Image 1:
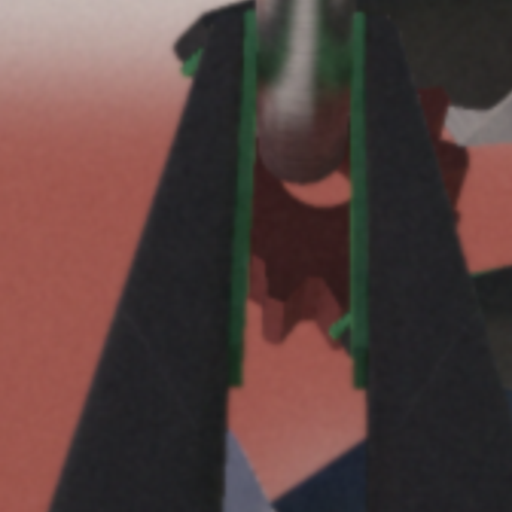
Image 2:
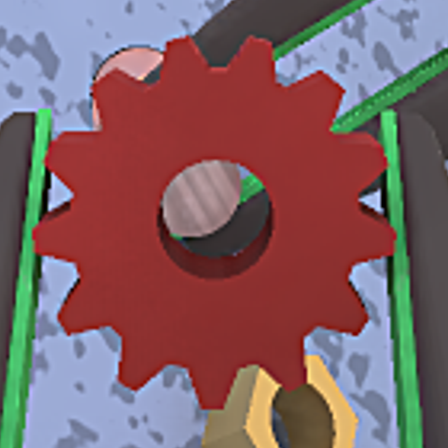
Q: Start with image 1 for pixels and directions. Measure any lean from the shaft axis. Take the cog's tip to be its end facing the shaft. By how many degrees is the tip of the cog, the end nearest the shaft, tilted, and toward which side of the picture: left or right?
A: 2.1° to the right

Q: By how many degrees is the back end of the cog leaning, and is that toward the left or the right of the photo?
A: 2.1°, toward the left.

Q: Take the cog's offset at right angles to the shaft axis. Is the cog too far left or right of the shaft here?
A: right

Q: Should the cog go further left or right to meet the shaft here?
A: left

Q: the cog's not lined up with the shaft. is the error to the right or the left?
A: to the right

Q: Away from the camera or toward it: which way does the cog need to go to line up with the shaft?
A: away

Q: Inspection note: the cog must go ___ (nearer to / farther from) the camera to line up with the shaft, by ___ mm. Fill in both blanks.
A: Farther from, 0.8 mm

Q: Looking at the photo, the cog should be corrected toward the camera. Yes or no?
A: No

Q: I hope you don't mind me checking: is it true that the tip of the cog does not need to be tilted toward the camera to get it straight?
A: Yes

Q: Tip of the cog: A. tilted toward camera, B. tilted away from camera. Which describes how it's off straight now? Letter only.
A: A

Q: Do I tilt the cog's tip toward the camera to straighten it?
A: No.
